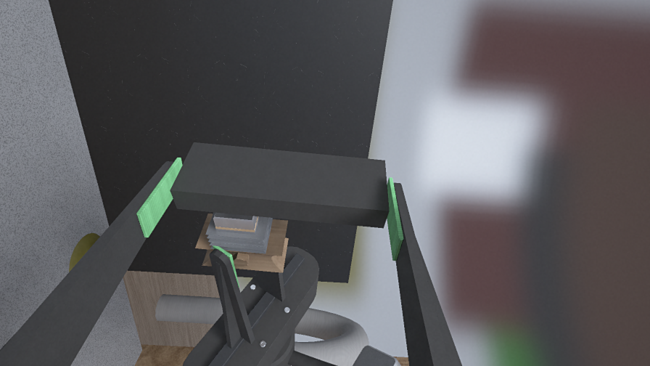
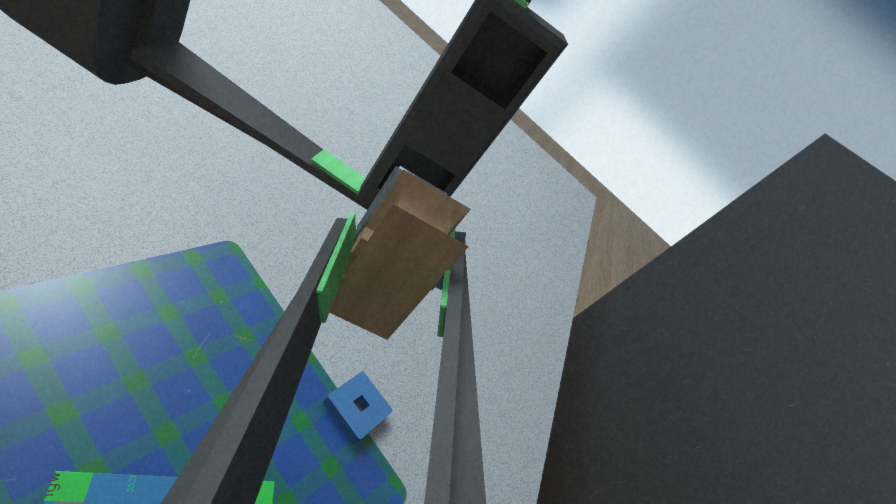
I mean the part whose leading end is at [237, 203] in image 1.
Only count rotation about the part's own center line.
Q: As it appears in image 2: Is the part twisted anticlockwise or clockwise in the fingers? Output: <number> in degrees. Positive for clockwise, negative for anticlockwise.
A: 27.8

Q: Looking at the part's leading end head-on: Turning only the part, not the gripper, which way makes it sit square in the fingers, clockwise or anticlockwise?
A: Clockwise

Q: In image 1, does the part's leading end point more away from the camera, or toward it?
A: Toward
